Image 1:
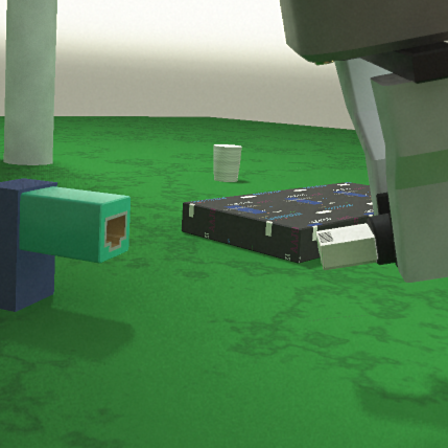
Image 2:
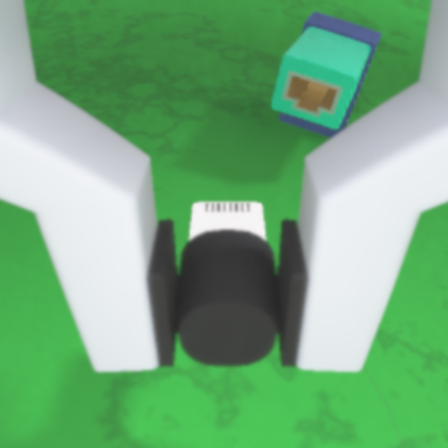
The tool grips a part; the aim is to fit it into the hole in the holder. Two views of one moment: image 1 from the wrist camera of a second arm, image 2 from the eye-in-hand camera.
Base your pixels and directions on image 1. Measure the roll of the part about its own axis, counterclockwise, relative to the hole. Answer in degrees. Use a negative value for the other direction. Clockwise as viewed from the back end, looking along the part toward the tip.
10
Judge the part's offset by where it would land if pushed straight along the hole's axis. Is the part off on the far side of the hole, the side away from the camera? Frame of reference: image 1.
No
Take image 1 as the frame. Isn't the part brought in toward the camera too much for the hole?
Yes
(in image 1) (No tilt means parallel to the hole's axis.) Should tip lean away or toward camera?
away
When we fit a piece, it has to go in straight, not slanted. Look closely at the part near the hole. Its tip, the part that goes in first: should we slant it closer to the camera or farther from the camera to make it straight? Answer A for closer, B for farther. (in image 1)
B
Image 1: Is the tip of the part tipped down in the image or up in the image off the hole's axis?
down
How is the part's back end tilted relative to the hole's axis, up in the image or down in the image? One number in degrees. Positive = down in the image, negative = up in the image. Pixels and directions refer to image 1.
-17
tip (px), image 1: (319, 249)
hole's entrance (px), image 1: (115, 228)
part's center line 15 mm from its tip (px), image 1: (372, 240)
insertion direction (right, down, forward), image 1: [-0.93, -0.09, 0.36]
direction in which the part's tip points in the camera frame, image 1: [-0.98, 0.17, 0.10]
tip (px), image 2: (227, 217)
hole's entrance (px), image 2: (311, 92)
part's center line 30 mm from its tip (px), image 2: (227, 321)
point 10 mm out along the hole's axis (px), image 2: (303, 106)
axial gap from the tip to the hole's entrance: 67 mm
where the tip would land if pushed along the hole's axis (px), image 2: (308, 82)
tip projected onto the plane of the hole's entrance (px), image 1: (113, 220)
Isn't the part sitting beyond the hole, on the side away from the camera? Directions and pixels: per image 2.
No
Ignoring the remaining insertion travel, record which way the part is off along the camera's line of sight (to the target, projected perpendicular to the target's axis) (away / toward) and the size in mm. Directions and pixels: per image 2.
Toward, 3 mm
